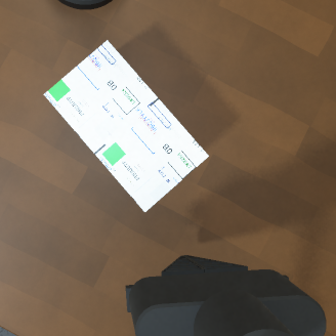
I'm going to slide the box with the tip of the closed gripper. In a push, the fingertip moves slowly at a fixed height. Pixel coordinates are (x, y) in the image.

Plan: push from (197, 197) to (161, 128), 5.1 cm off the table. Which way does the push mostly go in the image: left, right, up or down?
up

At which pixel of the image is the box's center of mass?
(122, 125)

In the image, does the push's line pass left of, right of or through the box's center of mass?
Right of it

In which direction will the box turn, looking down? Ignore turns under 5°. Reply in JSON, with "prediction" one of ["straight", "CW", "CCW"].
{"prediction": "CCW"}
